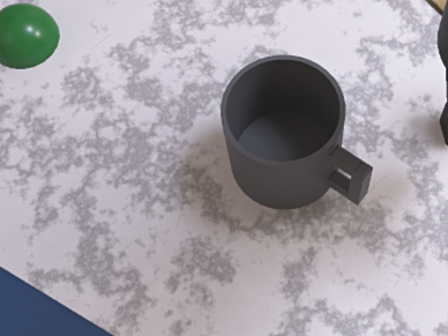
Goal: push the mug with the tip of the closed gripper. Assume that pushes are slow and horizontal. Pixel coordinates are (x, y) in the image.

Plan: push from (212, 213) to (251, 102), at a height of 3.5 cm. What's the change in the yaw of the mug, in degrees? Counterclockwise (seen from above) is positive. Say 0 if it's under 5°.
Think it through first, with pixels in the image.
In the image, it goes mostly up.
The center of mass is at (290, 143).
The push's line passes left of the center of mass.
Pushing up, left of the center of mass, turns it clockwise.
Answer: -50
